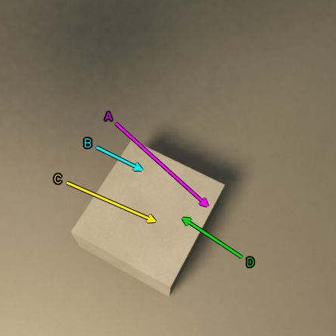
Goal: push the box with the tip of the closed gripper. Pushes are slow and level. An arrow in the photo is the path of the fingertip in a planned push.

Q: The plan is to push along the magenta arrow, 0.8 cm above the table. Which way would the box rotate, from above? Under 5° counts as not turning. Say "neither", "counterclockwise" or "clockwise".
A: clockwise
